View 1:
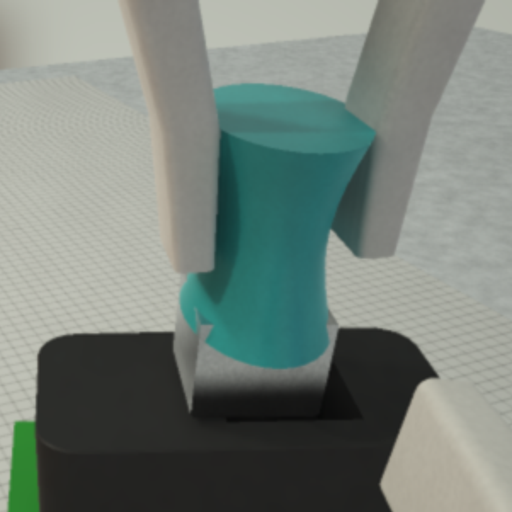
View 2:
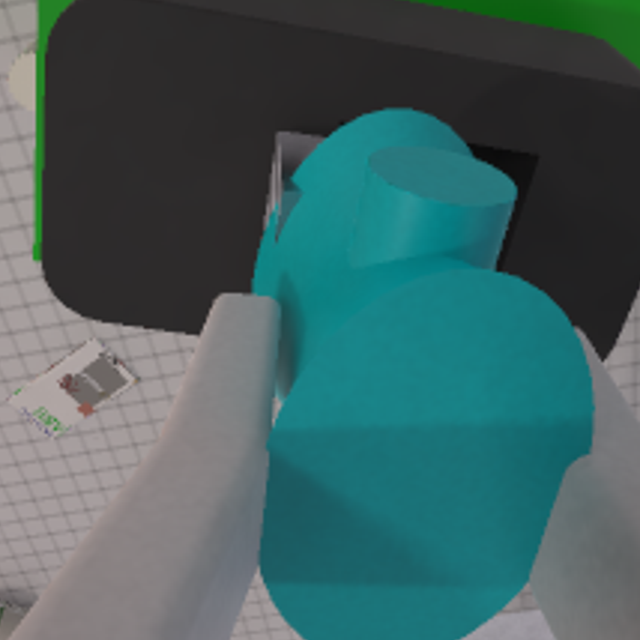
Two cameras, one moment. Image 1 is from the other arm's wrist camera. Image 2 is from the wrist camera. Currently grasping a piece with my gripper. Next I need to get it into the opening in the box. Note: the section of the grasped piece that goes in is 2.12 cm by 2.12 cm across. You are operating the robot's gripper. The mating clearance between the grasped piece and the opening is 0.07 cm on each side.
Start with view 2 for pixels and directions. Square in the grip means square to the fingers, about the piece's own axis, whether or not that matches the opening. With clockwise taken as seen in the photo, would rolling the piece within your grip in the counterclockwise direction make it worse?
No

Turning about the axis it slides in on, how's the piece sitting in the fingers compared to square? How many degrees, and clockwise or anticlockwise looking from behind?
3 degrees clockwise

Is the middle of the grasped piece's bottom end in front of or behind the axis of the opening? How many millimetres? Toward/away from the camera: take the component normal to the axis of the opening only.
In front, 2 mm

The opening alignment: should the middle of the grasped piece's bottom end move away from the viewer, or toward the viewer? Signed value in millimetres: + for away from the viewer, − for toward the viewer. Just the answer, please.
2

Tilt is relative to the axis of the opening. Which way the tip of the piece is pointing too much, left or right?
It points too much to the left.

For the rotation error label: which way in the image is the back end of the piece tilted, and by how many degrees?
Right, 2°
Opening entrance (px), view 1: (280, 384)
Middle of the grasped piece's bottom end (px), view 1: (241, 384)
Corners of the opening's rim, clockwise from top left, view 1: (206, 352), (327, 350), (364, 419), (226, 422)
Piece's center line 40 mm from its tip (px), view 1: (277, 154)
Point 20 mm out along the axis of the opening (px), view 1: (295, 279)
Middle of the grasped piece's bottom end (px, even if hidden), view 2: (355, 229)
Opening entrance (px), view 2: (416, 231)
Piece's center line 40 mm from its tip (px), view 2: (406, 446)
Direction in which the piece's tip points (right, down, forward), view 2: [-0.05, -0.55, 0.83]
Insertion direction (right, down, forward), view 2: [-0.01, -0.55, 0.83]
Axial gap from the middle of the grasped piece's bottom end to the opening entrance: 1 mm
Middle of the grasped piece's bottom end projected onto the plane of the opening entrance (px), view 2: (355, 227)
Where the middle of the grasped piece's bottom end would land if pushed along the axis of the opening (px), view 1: (240, 387)

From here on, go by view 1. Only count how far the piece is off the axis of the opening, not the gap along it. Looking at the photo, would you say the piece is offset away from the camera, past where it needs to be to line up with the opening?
No

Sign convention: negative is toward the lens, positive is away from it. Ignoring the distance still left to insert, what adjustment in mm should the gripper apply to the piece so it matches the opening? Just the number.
2
